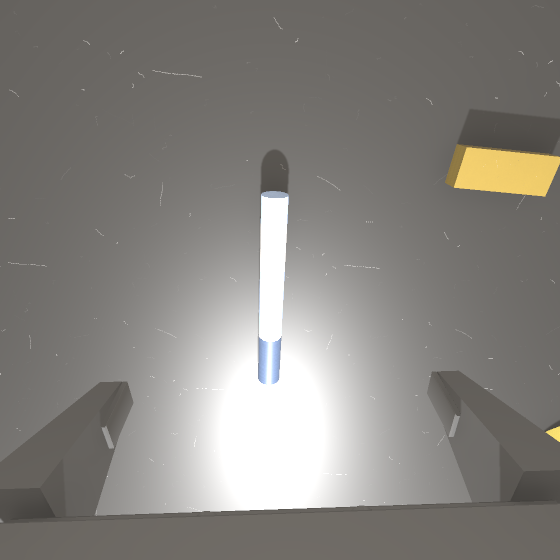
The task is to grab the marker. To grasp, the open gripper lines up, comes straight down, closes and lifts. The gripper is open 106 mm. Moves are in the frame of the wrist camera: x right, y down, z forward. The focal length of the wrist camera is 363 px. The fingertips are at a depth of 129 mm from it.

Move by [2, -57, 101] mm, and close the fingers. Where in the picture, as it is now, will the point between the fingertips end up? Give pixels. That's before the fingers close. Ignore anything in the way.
[282, 250]

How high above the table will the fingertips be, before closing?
5 mm

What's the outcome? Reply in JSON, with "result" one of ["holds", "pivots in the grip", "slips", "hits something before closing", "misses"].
{"result": "holds"}

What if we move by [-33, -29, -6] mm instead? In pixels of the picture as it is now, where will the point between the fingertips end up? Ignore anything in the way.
[183, 306]

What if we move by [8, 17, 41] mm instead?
[298, 398]

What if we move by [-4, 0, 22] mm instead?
[270, 371]

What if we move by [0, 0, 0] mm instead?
[280, 386]
